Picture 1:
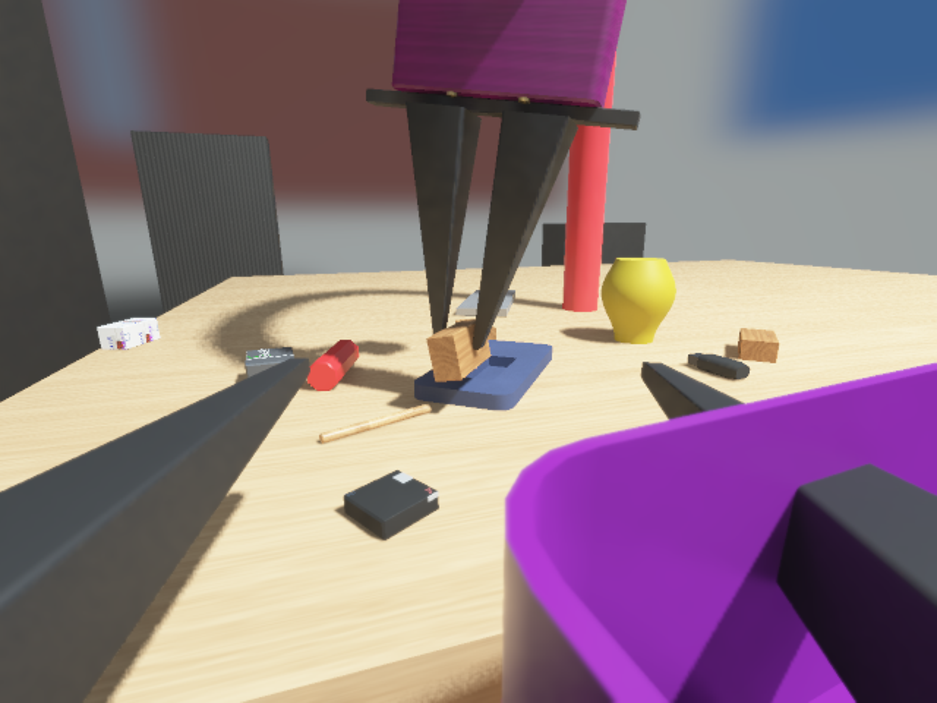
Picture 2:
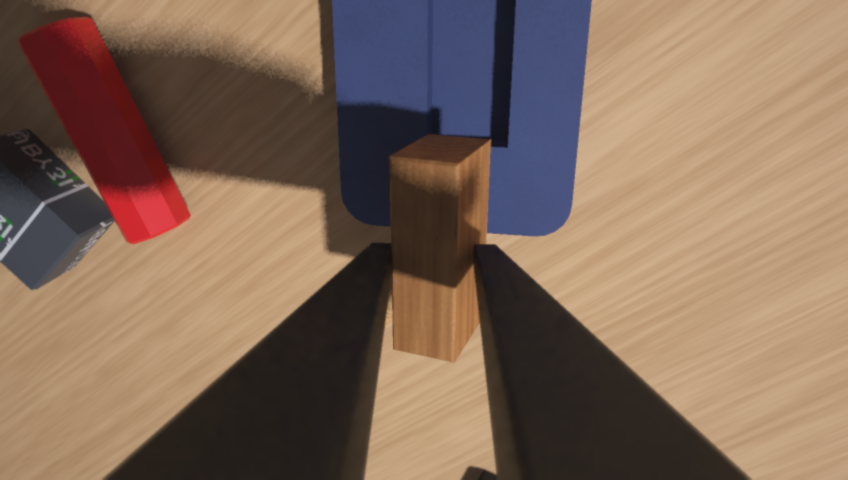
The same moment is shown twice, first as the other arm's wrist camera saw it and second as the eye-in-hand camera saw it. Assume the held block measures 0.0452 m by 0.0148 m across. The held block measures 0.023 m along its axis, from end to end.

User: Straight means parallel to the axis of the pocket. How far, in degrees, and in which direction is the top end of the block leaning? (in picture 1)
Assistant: 11° to the left

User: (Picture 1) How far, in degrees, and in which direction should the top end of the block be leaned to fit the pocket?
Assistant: 11° to the right
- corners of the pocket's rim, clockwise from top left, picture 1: (461, 376), (488, 355), (517, 358), (493, 380)
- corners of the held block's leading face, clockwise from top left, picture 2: (432, 136), (489, 141), (481, 314), (430, 304)
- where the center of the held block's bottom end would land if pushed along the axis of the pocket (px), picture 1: (465, 387)

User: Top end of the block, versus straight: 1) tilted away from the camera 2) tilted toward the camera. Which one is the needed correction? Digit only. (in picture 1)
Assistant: 2
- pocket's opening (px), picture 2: (470, 39)
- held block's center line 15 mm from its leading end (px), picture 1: (459, 341)
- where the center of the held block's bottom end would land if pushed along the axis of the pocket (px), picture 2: (463, 213)
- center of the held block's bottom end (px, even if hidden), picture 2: (457, 228)

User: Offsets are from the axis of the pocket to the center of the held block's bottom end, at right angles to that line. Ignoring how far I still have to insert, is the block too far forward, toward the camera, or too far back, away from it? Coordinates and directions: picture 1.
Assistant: It's too far forward.

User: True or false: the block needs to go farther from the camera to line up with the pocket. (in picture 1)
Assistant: True
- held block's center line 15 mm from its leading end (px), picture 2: (436, 251)
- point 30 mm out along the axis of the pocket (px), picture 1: (491, 319)
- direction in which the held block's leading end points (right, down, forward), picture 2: [0.37, -0.35, 0.86]
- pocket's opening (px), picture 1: (491, 366)
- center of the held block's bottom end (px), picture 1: (465, 368)
